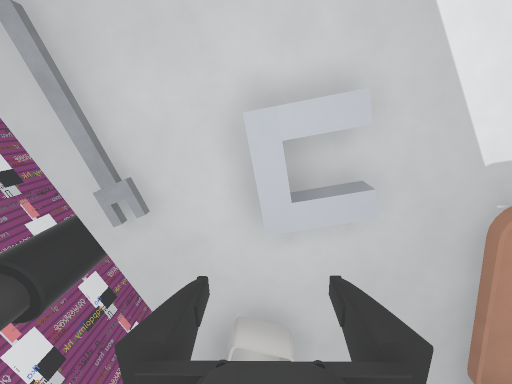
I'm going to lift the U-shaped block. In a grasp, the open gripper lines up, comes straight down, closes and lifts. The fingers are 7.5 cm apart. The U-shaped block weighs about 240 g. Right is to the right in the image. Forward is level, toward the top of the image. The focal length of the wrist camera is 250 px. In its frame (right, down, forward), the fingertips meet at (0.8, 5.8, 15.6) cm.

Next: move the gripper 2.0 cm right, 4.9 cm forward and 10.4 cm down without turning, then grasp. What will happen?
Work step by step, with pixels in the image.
Open fingertips: (249, 173) and (327, 171)
Their height above the table: 2.0 cm
Way in: clear.
The fingers overlap it by 1.3 cm from their tips.
Width at the pads: 3.1 cm
Once gripped, the pads press on it about 5° from head-on.
Weight: about 240 g
Center of mass: (301, 166), 3.1 cm horizontally from the middle of where it's gripped
The pads can hold that.
Answer: It's held firmly, and lifts cleanly.
